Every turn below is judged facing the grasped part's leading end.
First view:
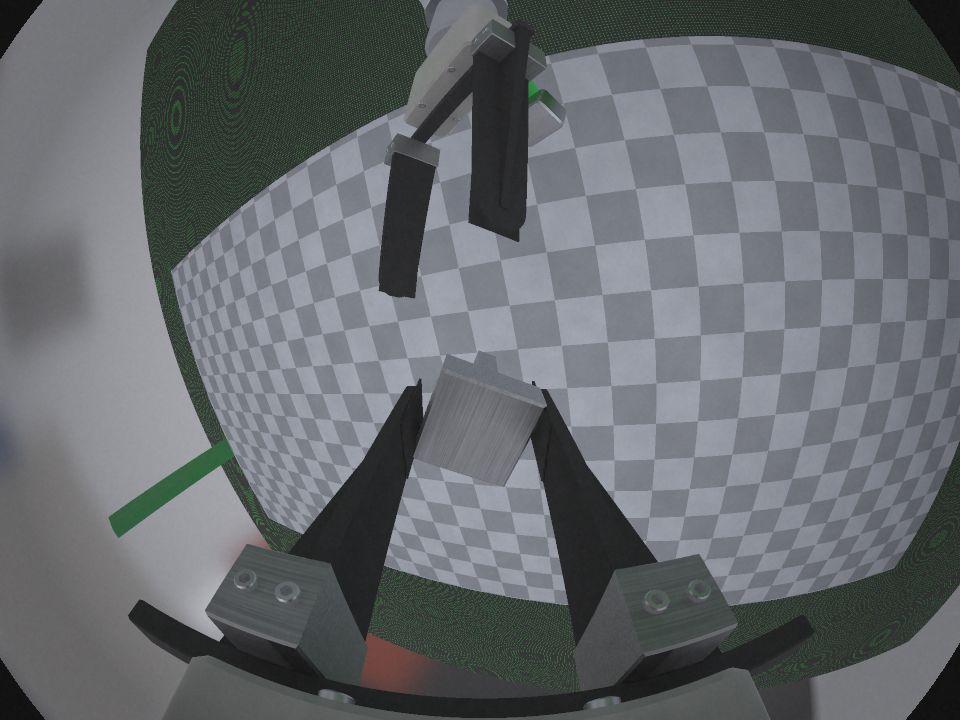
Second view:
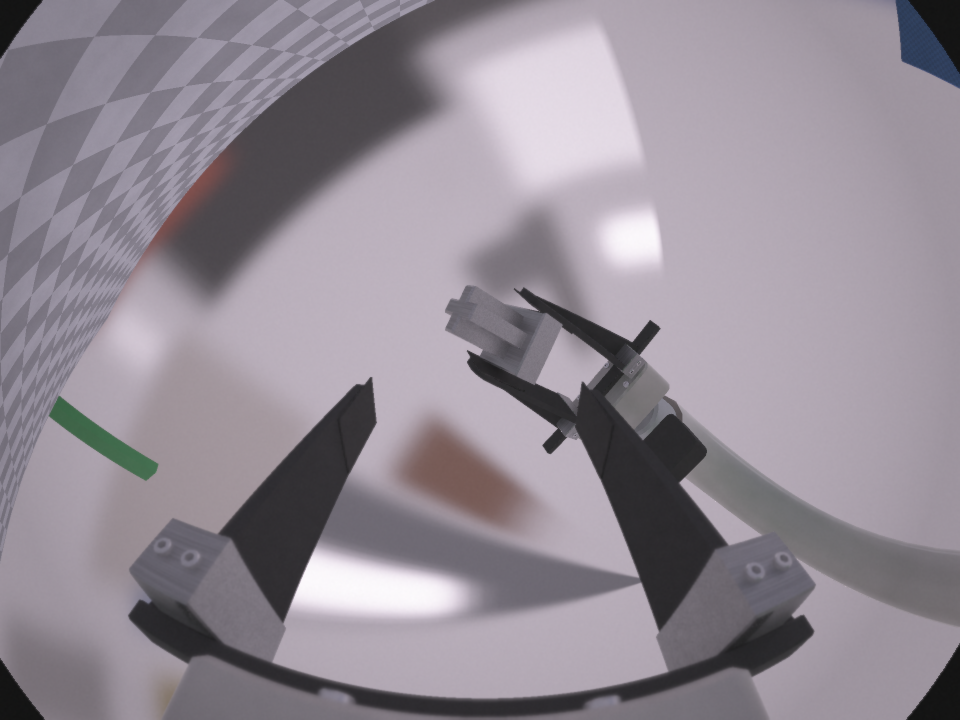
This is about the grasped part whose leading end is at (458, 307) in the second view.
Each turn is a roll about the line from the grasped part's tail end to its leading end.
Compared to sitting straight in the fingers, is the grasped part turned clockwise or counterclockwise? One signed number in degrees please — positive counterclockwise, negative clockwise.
20
